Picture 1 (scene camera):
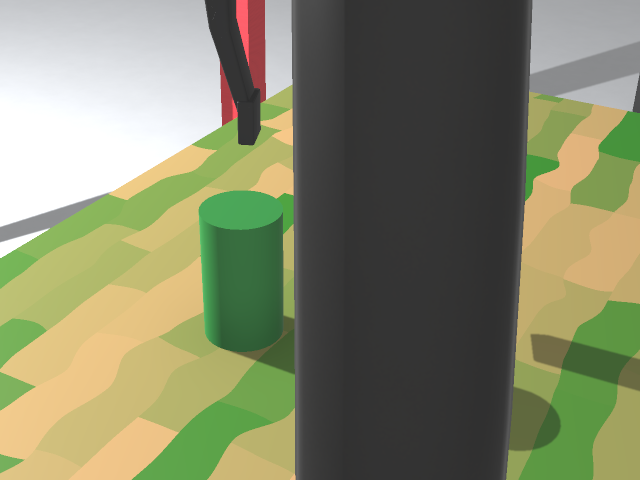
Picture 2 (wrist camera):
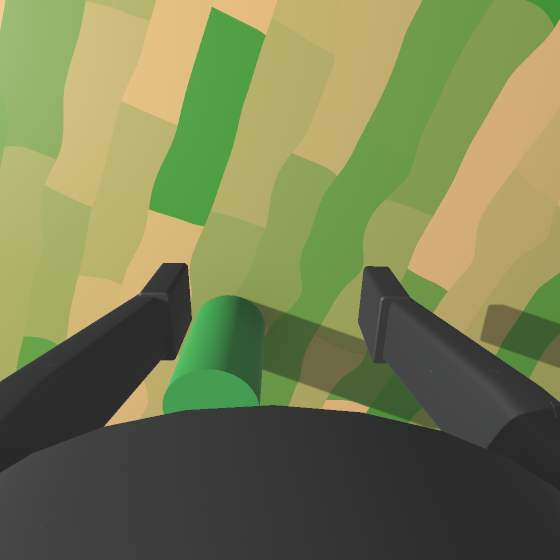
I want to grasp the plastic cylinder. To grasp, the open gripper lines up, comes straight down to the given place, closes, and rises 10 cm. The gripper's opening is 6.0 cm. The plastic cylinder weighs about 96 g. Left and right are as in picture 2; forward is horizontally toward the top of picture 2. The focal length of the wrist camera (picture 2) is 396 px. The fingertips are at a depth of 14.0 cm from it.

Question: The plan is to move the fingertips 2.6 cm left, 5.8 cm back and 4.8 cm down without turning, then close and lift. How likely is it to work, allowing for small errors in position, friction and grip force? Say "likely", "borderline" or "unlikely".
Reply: likely

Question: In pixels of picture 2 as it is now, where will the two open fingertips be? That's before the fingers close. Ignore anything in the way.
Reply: (168, 355) and (283, 357)

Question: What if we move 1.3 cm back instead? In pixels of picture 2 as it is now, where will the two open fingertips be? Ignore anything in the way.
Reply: (194, 326) and (358, 328)
